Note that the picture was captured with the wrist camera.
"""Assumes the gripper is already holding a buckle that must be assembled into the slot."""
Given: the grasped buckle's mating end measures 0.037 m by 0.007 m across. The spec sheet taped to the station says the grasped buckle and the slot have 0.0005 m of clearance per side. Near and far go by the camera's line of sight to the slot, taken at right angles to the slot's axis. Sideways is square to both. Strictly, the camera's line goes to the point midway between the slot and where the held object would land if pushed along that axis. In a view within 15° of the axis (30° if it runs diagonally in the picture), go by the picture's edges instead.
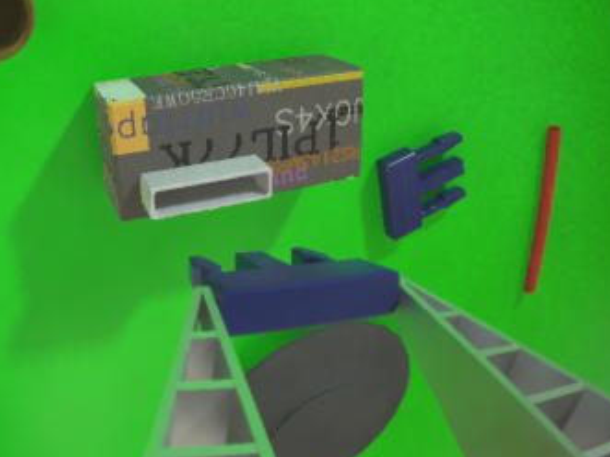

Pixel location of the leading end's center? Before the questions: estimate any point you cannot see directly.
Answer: (247, 264)

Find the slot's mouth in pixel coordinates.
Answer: (213, 193)

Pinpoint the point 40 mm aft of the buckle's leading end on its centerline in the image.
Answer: (305, 297)

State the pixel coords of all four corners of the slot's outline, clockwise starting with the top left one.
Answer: (153, 192), (268, 171), (269, 194), (155, 216)

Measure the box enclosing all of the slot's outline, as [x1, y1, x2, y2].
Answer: [153, 171, 269, 216]

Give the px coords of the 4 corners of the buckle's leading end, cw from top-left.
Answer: (188, 256), (302, 246), (302, 271), (189, 281)

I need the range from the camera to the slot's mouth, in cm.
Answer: 18.2 cm

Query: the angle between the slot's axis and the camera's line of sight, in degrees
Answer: 30°

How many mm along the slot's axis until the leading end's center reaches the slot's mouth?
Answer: 29 mm

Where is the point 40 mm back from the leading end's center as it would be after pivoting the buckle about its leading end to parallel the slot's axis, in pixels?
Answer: (313, 349)

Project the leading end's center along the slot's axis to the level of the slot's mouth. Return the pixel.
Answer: (213, 220)

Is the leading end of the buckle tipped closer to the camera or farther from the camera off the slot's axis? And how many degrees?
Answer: farther, 18°

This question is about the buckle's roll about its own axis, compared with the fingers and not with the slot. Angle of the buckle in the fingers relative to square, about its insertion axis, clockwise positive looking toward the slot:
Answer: -2°

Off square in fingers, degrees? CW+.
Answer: -2°

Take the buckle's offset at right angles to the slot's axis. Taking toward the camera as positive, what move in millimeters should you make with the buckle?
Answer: 8 mm

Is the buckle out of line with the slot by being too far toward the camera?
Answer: No

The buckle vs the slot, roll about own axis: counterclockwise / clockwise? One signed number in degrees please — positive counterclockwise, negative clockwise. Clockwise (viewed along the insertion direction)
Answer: -6

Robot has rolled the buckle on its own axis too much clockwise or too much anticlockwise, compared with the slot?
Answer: clockwise
